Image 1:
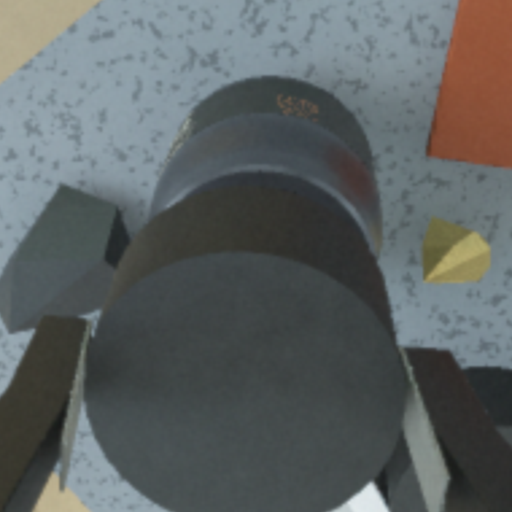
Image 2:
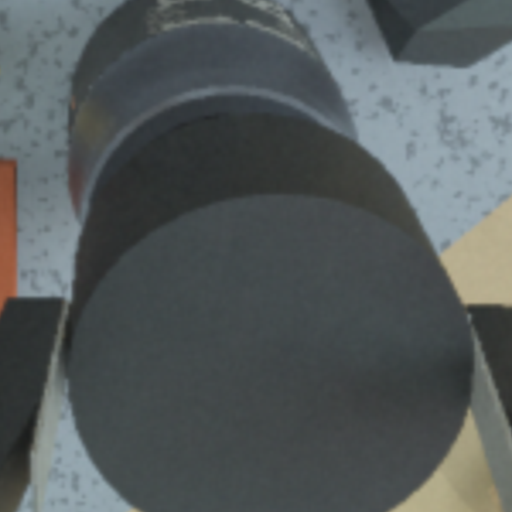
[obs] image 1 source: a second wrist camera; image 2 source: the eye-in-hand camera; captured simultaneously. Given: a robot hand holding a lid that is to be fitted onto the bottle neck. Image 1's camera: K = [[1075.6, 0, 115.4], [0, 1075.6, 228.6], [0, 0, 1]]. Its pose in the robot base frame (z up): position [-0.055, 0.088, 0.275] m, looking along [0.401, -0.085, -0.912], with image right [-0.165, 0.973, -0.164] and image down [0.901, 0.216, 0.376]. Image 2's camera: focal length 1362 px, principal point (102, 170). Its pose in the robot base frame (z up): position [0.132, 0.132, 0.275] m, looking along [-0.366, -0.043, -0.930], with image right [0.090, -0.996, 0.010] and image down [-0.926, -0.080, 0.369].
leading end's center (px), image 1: (247, 315)
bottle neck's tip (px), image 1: (258, 276)
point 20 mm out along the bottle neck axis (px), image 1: (254, 318)
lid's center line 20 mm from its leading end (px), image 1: (243, 365)
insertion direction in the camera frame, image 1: [0.16, -0.38, 0.91]
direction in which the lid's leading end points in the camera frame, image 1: [0.15, -0.38, 0.91]
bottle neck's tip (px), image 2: (227, 227)
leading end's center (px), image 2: (248, 278)
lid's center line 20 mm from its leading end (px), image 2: (262, 340)
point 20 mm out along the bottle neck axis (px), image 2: (239, 280)
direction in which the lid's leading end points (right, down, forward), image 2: [0.00, -0.37, 0.93]
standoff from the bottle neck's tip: 19.2 mm
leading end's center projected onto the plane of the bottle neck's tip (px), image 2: (236, 227)
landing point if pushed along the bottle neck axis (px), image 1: (252, 275)
